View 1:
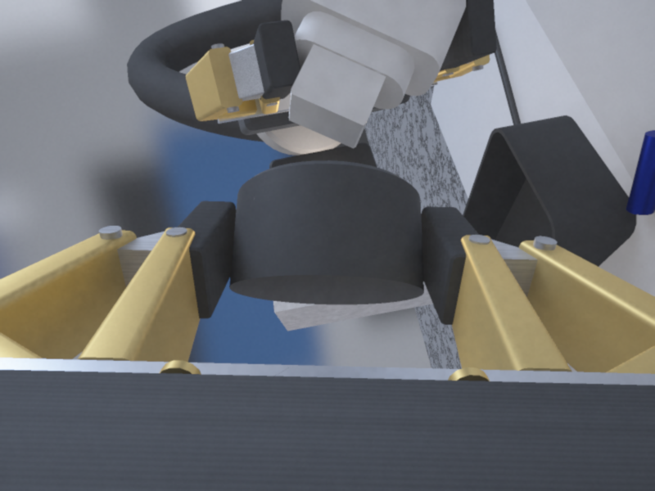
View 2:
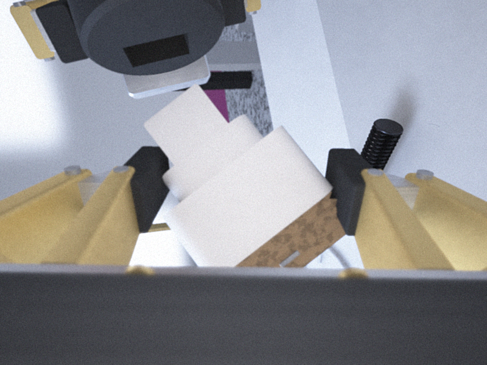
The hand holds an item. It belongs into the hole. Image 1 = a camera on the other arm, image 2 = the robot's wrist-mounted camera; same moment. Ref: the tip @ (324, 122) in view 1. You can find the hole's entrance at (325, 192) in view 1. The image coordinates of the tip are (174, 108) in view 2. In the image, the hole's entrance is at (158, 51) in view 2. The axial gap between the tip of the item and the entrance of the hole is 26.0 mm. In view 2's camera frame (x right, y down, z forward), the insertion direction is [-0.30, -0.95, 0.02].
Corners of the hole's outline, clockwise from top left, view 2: (122, 47), (187, 32), (189, 53), (132, 67)
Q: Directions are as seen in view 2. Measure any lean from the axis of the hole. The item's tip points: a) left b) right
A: a
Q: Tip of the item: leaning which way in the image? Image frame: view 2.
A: Left
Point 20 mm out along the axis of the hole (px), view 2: (173, 97)
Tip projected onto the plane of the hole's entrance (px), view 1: (321, 198)
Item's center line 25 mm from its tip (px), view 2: (213, 159)
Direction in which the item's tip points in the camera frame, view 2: [-0.61, -0.79, 0.00]
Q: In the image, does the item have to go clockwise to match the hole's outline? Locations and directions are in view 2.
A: Yes.
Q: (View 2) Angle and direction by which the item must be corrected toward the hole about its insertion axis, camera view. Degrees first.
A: 8.2° clockwise
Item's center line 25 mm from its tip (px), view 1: (351, 63)
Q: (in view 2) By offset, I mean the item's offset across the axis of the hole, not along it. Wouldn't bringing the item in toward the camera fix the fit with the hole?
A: No
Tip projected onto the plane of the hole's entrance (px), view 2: (154, 45)
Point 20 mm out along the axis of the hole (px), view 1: (326, 131)
